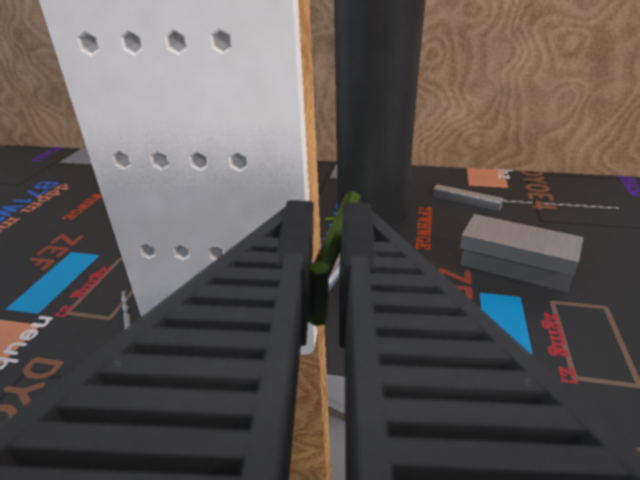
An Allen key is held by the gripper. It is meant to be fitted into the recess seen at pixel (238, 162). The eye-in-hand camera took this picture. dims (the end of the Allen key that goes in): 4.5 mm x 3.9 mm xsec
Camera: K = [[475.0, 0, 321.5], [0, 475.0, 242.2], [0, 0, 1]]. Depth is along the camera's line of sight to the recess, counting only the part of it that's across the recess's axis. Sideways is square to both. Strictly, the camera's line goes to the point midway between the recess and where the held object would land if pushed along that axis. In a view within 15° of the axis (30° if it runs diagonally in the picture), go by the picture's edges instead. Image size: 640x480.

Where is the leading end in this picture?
[353, 198]
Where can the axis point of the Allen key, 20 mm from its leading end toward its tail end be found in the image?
[335, 238]
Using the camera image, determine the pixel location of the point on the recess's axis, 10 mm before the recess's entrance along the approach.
[227, 178]
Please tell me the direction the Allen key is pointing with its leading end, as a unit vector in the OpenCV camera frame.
[0.25, -0.54, 0.81]
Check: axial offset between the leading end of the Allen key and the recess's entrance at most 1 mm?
No
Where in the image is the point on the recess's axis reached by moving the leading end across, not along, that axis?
[234, 168]
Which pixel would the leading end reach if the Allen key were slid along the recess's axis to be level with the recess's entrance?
[353, 191]
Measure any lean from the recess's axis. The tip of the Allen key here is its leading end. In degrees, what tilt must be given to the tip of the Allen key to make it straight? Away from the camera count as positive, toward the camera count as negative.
+3.2°
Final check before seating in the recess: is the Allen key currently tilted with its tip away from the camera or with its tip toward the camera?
It is tilted with its tip 3.2° toward the camera.
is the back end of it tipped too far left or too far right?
left
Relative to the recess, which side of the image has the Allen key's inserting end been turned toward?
Right
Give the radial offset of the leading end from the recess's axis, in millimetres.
32.1
